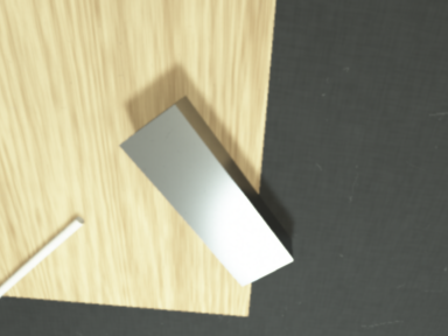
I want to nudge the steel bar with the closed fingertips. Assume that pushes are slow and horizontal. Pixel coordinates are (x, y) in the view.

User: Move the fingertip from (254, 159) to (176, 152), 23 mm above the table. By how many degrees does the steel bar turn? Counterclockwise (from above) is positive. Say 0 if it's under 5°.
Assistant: 20
